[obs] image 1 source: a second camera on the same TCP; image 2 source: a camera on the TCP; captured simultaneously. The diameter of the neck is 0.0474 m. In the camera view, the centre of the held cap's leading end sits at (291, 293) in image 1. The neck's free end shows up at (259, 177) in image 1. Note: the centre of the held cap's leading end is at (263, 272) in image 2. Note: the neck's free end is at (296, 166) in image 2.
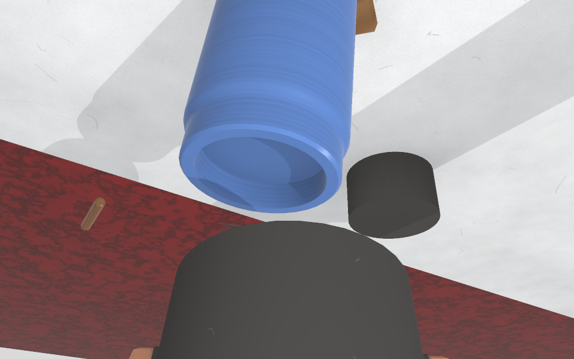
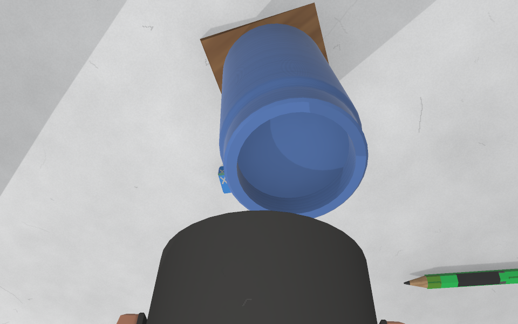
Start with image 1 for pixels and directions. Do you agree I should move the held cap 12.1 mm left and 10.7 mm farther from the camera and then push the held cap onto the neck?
Not yet. Swing the held cap's rear end 3° left and 14° farther from the camera, pivoting on its leading end. Then make that move, and push it straight on.
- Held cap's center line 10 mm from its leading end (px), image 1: (290, 334)
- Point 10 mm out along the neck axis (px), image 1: (254, 207)
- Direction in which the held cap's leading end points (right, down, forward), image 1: [0.03, -0.71, 0.70]
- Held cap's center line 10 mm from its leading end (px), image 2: (262, 309)
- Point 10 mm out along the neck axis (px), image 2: (300, 184)
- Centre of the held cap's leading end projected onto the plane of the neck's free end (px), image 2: (256, 192)
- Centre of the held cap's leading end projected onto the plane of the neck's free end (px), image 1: (305, 162)
